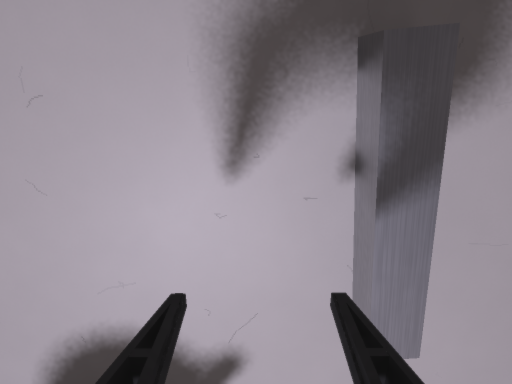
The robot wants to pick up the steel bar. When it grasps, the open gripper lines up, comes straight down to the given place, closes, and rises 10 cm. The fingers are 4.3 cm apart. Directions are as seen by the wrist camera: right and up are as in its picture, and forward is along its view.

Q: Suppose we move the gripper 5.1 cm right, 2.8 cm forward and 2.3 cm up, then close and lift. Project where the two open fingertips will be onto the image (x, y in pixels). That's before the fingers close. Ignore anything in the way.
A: (333, 215) and (445, 214)

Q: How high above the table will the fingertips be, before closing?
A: 1.6 cm

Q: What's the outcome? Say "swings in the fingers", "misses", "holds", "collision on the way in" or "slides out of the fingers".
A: holds

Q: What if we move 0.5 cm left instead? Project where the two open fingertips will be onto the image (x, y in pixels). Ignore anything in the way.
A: (169, 299) and (313, 299)

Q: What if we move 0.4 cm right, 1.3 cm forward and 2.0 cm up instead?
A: (206, 227) and (333, 227)
